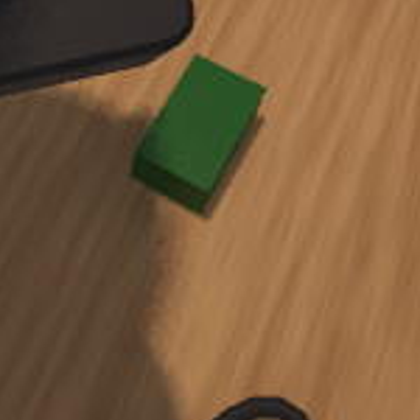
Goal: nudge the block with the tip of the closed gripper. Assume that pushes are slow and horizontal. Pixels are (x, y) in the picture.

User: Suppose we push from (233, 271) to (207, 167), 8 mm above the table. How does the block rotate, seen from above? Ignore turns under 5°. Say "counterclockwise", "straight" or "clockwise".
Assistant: clockwise
